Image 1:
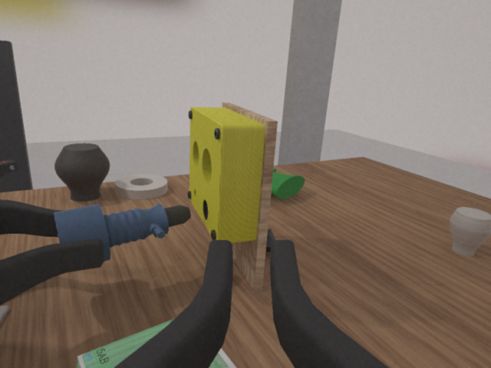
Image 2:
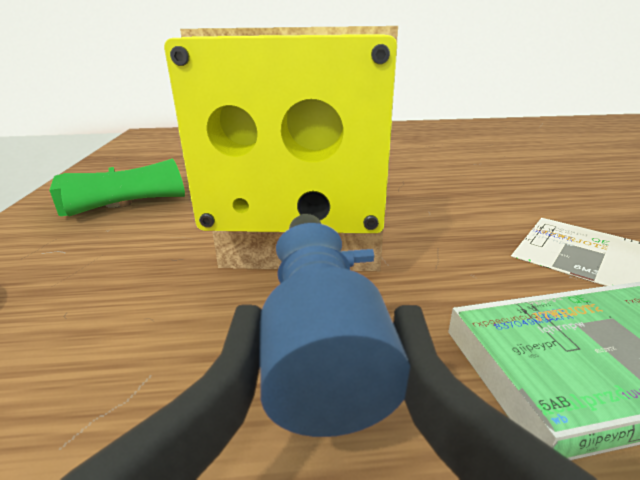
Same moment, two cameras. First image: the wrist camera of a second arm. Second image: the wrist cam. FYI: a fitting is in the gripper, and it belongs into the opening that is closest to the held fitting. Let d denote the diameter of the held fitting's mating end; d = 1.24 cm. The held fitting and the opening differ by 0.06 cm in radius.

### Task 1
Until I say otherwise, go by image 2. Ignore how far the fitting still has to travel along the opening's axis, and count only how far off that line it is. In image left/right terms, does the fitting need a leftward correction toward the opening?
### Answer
No
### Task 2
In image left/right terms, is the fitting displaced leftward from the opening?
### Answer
Yes
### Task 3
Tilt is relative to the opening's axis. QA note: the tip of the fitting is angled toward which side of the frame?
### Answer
Left
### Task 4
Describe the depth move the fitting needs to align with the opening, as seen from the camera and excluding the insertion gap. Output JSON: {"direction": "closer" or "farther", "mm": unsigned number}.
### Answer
{"direction": "closer", "mm": 2.8}
